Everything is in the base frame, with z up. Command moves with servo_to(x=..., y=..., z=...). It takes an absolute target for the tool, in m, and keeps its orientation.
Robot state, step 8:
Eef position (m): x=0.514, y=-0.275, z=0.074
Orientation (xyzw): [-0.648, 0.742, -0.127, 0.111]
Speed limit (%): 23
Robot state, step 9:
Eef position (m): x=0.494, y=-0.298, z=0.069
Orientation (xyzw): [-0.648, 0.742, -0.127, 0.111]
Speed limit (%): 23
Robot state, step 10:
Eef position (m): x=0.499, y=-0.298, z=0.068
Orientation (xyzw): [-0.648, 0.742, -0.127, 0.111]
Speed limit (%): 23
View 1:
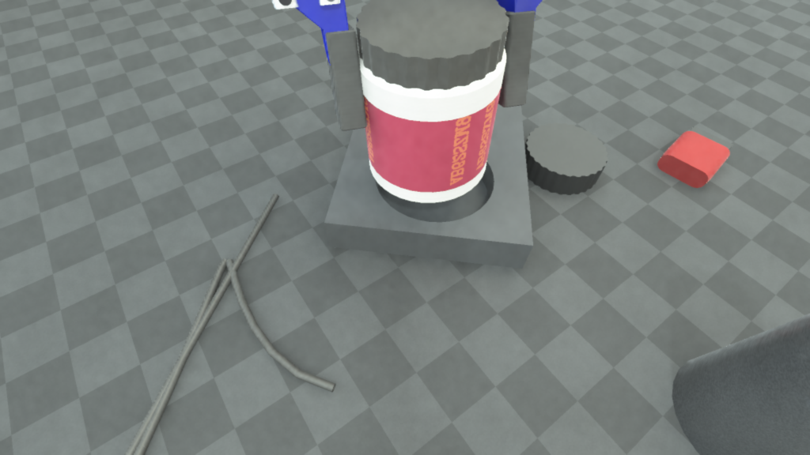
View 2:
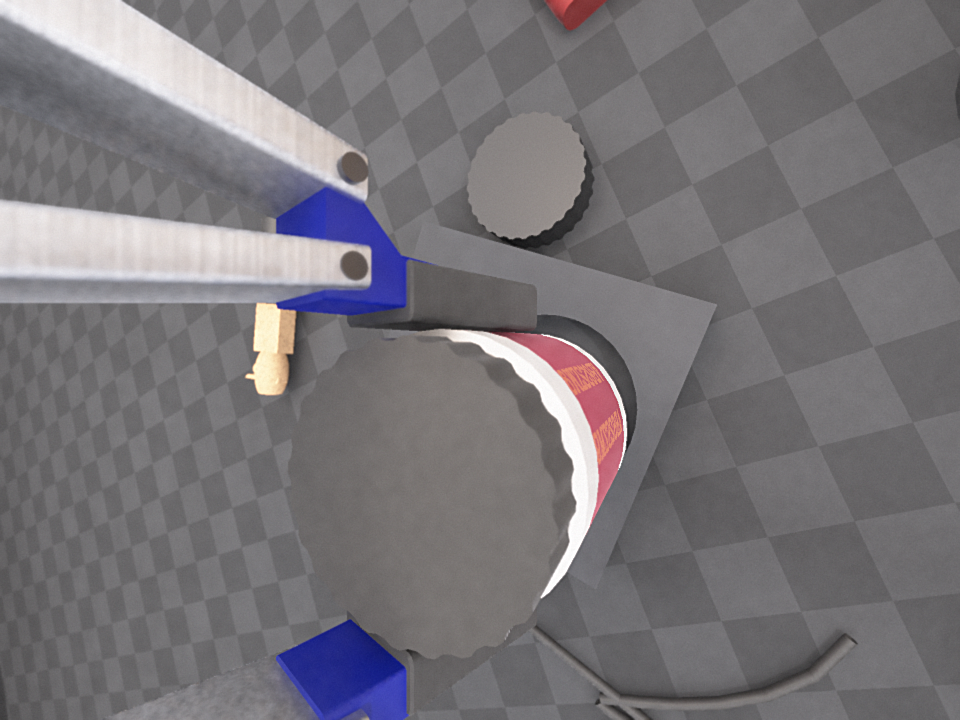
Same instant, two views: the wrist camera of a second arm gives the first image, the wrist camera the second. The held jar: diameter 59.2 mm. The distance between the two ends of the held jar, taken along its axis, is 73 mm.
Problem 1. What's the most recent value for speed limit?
23%
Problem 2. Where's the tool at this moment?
x=0.499, y=-0.298, z=0.068
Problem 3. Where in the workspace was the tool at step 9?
x=0.494, y=-0.298, z=0.069
